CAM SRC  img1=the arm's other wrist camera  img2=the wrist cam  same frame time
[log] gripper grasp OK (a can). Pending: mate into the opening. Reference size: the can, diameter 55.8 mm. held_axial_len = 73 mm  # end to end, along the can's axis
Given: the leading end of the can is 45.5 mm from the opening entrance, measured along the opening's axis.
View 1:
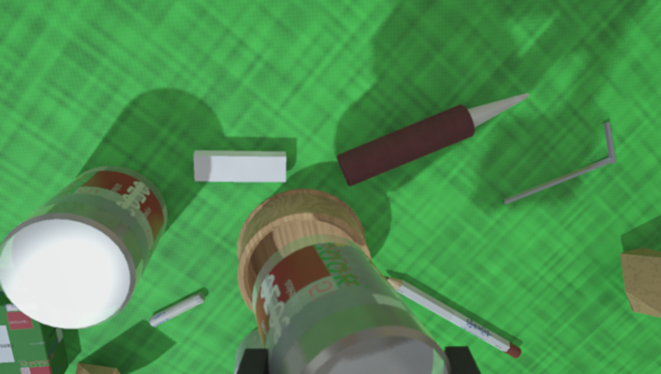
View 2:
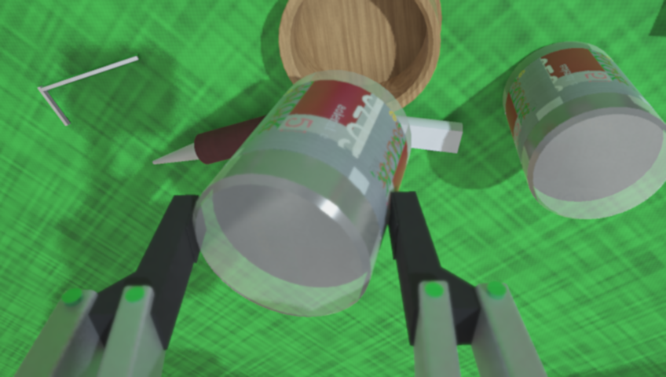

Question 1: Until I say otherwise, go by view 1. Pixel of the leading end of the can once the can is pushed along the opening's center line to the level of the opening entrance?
(307,245)
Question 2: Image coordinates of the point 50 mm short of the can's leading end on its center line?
(350,361)
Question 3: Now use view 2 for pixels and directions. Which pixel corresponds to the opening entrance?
(357,48)
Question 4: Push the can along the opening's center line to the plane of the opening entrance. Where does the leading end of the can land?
(354,84)
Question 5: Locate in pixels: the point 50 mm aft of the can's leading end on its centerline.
(302,209)
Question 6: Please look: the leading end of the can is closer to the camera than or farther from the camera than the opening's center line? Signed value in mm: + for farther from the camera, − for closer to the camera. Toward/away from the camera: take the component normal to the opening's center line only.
17.9
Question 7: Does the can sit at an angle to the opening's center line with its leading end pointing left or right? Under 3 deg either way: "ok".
Right
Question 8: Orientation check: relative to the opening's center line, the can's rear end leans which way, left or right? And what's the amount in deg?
Left, 9 deg
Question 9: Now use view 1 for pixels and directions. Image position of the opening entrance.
(306,275)
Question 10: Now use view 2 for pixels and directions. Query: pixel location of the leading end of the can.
(343,133)
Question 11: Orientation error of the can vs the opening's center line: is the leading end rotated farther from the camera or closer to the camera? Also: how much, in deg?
Closer, 2 deg
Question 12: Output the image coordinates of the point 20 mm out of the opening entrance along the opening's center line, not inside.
(353,65)
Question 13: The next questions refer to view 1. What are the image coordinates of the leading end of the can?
(314,290)
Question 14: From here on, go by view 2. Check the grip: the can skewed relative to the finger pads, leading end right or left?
Right
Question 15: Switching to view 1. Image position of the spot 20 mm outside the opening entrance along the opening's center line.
(309,294)
